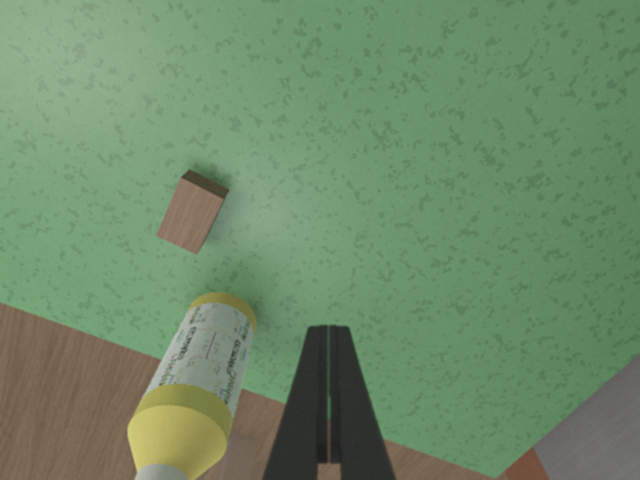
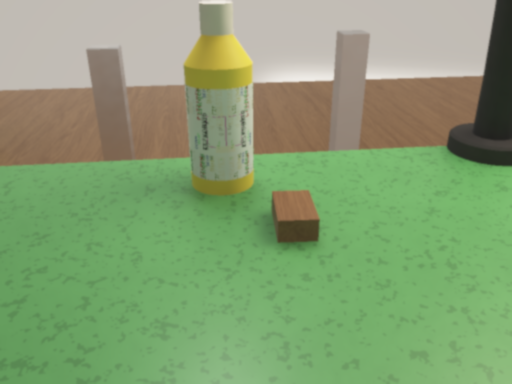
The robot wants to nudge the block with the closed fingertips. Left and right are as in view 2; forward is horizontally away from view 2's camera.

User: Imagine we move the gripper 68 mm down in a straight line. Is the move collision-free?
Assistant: Yes
